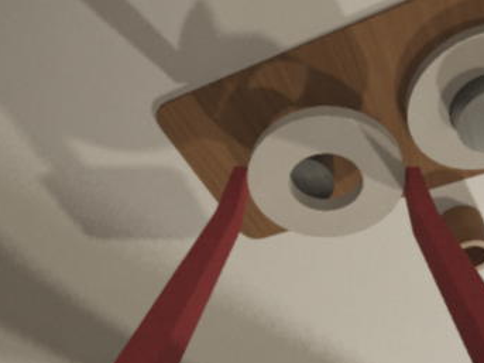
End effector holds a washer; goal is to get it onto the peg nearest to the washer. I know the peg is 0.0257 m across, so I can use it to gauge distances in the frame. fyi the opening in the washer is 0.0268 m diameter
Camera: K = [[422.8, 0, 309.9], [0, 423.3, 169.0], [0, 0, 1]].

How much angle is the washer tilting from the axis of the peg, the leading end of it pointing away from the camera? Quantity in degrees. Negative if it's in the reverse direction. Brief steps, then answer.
If it were straight, the washer would be seen about 39° from end-on
It's seen about 39° from end-on
Its back end leans 39 - 39 = 0°
=> 0
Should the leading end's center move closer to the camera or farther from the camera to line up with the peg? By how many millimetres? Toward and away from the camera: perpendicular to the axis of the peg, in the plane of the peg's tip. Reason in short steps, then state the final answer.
Leading end at (325, 172), peg at (300, 185)
Gap along the axis ≈ 1.3 mm
Pushed straight on, it lands at (325, 170)
Its miss has a component of 16.0 px closer to the camera
Scale that way ≈ 2.06 px/mm
Offset = 16.0 / 2.06 = 7.8 mm
=> Farther, 7.8 mm
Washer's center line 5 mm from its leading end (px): (325, 181)
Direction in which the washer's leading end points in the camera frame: [0.03, -0.62, 0.79]
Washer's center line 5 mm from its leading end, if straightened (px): (325, 181)
